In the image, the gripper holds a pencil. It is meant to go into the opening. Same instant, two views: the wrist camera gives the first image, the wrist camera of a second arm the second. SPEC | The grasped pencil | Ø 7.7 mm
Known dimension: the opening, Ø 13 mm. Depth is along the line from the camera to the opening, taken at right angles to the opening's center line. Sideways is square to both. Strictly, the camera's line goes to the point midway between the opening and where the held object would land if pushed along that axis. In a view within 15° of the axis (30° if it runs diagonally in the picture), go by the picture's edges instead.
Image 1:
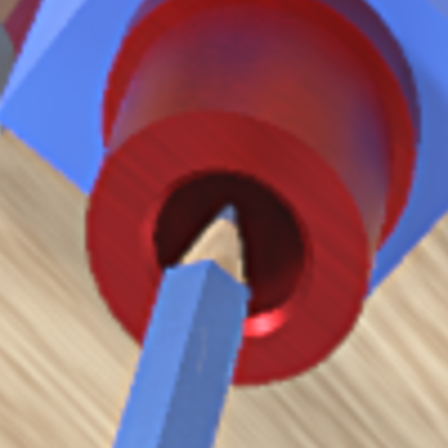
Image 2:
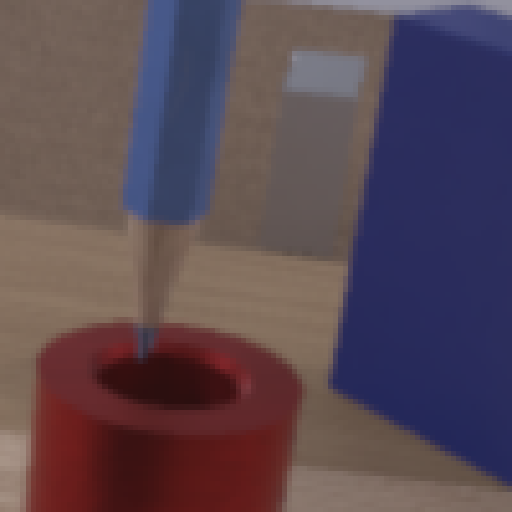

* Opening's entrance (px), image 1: [227, 253]
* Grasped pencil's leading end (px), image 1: [230, 211]
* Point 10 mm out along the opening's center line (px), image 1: [211, 311]
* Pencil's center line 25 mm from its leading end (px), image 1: [185, 372]
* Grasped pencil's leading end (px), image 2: [143, 356]
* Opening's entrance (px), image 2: [169, 374]
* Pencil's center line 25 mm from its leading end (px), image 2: [181, 92]
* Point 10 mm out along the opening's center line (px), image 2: [183, 270]
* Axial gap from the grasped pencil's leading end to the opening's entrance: 0.2 mm
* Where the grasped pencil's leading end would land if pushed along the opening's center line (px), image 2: [142, 358]
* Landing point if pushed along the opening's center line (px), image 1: [230, 210]

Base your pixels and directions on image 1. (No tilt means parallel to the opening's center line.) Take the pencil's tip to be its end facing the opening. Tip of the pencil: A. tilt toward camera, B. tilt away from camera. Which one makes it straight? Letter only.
B

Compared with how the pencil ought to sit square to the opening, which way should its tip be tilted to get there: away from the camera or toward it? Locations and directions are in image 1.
Away from the camera

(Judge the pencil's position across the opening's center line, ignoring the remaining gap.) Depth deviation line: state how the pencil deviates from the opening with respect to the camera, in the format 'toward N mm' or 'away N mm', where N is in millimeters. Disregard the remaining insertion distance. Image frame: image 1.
toward 3.8 mm

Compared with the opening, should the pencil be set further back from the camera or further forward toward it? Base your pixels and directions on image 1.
Further back
